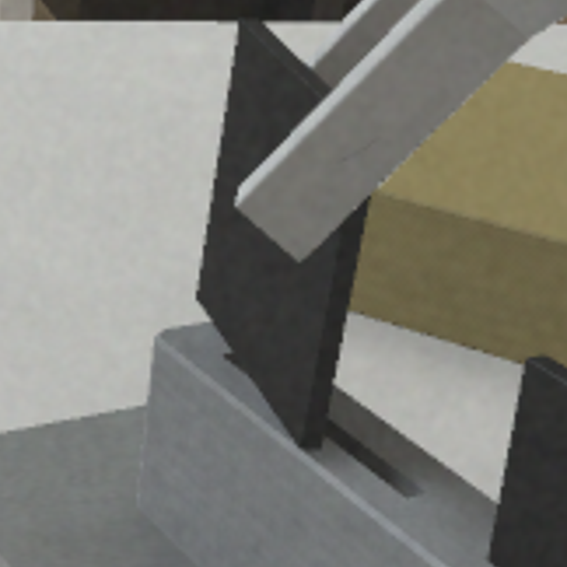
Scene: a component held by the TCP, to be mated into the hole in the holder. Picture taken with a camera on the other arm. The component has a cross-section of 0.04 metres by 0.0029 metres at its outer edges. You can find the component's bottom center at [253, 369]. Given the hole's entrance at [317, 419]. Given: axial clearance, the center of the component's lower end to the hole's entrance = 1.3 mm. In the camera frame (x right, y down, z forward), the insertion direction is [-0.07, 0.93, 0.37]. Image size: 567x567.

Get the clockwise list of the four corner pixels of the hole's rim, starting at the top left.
[220, 354], [240, 351], [427, 493], [406, 498]
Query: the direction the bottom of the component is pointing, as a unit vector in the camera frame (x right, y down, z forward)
[-0.10, 0.91, 0.41]
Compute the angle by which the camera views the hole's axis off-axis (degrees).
63°
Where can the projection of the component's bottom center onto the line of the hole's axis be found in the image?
[318, 410]
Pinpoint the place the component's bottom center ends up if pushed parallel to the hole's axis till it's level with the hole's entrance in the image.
[252, 378]
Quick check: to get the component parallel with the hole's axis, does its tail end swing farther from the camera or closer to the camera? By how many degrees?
farther, 2°
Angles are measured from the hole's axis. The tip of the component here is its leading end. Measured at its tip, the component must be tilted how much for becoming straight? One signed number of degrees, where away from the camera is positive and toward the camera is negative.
-2°
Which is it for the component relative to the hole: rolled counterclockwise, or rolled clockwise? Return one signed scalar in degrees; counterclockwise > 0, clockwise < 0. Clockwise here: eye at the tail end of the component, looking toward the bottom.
-13
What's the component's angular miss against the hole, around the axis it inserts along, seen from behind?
13 degrees clockwise
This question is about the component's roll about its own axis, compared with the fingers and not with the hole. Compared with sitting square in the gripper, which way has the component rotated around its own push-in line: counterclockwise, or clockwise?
It has rotated counterclockwise, by 25 degrees.
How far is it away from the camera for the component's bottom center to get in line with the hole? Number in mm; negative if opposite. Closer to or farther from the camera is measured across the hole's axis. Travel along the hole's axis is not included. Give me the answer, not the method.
-9.1
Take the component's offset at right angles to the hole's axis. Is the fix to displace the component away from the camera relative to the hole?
No
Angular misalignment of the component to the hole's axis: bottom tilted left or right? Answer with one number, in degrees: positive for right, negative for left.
-2
